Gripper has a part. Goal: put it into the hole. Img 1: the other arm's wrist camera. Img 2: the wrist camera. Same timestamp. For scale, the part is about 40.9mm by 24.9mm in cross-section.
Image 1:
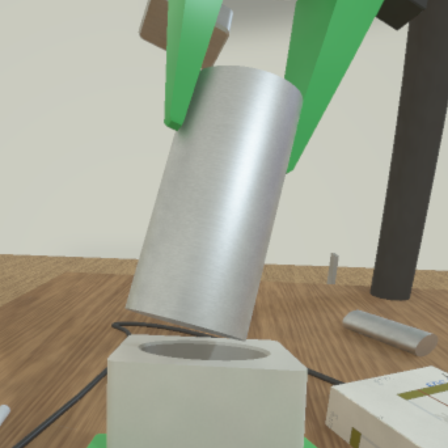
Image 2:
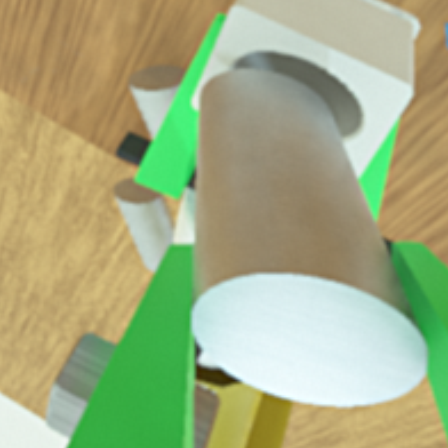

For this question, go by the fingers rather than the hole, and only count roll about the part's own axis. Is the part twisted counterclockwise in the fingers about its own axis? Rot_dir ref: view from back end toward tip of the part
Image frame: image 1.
No
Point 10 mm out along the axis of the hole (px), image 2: (289, 116)
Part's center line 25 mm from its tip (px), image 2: (274, 154)
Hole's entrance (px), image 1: (202, 349)

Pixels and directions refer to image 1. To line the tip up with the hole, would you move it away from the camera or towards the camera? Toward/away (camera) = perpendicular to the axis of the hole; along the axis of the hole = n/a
Away

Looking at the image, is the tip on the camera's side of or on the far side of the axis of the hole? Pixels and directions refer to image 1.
Camera's side
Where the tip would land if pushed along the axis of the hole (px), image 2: (272, 96)
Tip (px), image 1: (184, 324)
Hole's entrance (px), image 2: (295, 98)
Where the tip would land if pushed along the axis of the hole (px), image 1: (183, 350)

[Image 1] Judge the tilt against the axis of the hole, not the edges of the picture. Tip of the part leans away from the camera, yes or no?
No

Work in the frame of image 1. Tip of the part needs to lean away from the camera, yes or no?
Yes
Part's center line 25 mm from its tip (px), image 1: (202, 253)

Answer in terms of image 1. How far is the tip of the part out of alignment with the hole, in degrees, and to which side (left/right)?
13 degrees, left

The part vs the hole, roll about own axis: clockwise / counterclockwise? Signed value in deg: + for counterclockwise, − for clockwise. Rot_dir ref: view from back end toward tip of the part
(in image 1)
+2

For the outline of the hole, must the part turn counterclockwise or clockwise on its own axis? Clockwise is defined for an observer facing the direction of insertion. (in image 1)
Clockwise
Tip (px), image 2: (266, 111)
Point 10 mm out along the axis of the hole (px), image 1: (203, 319)

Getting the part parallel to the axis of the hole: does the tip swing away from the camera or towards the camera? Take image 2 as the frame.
Towards

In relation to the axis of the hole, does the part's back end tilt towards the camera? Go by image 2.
Yes
